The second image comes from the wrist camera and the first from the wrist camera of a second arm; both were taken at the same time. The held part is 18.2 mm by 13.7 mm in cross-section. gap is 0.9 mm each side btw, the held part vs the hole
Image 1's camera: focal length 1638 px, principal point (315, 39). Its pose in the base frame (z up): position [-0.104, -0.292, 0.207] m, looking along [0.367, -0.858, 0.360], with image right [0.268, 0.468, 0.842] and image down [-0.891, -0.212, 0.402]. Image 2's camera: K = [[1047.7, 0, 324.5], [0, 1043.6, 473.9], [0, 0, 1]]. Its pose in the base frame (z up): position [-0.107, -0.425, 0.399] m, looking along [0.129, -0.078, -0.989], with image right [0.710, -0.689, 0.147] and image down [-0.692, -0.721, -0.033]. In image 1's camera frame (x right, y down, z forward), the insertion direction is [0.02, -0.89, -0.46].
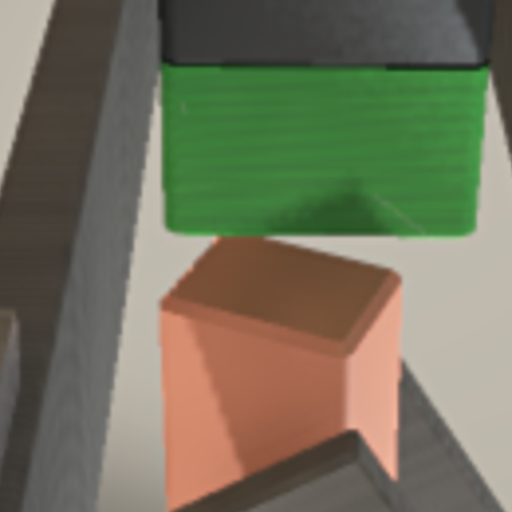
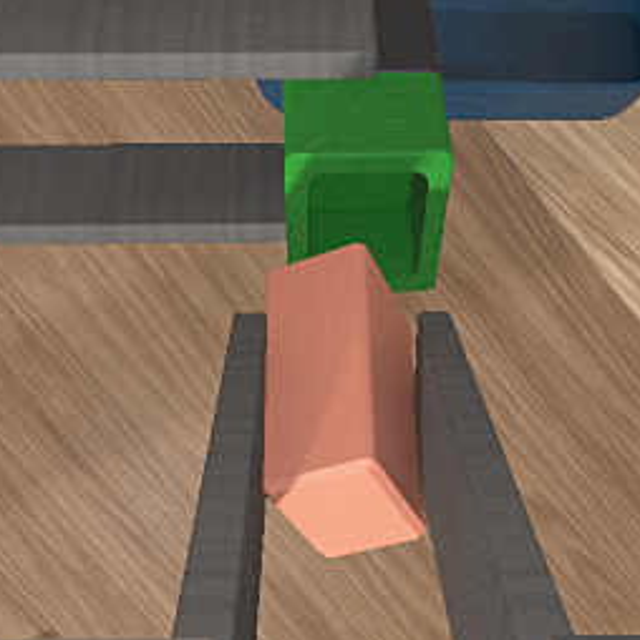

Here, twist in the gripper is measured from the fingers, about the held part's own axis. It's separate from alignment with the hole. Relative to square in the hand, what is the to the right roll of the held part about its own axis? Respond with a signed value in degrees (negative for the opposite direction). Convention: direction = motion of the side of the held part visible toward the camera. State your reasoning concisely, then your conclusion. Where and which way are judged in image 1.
Across its tip, its midline runs from (199, 260) to (368, 304)
Square in the fingers, that would run from (188, 282) to (375, 282)
So it's rolled about 25° to the left
Final answer: -25
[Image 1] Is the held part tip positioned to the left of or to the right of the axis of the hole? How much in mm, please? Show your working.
Tip at (282, 282), hole at (317, 170)
Gap along the axis ≈ 9.2 mm
Pushed straight in, it lands at (283, 192)
Its miss has a component of 33.5 px to the left
Scale that way ≈ 11.68 px/mm
Offset = 33.5 / 11.68 = 2.9 mm
Final answer: 2.9 mm left
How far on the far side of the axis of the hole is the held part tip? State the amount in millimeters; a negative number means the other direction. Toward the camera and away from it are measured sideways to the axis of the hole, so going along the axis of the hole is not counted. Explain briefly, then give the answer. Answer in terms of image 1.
Image 1: tip at (282, 282), hole at (317, 170)
Image 2: tip at (340, 297), hole at (365, 230)
Let g be the gap along the axis, d the offset away from image 1's camera, and s the offset to the right in image 1
s ≈ -2.9 mm
In image 1 it looks 9.8 mm out along the axis: 0.85 g - 0.53 d - 0.01 s = 9.8
In image 2 it looks -4.0 mm across the axis (right is positive): 1.0 d + 0.08 s = -4.0
Solving: g = 9.1 mm, d = -3.8 mm
Final answer: -3.8
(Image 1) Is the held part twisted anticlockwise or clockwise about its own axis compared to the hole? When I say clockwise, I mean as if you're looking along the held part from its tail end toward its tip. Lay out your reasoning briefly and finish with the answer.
Across its tip, its midline runs from (199, 260) to (368, 304)
Matched to the hole, that would run from (188, 282) to (375, 282)
So it's rolled about 25° anticlockwise
Final answer: anticlockwise
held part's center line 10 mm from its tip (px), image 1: (282, 375)
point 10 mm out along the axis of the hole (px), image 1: (315, 265)
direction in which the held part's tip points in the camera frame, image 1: [0.01, -0.90, -0.44]
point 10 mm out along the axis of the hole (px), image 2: (369, 285)
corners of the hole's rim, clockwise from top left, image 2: (307, 173), (430, 171), (417, 280), (307, 282)
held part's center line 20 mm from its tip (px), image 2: (343, 420)
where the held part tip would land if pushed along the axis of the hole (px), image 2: (337, 246)
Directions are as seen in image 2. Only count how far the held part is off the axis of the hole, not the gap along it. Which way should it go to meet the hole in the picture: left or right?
Right
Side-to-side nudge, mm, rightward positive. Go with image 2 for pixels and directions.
3.9 mm
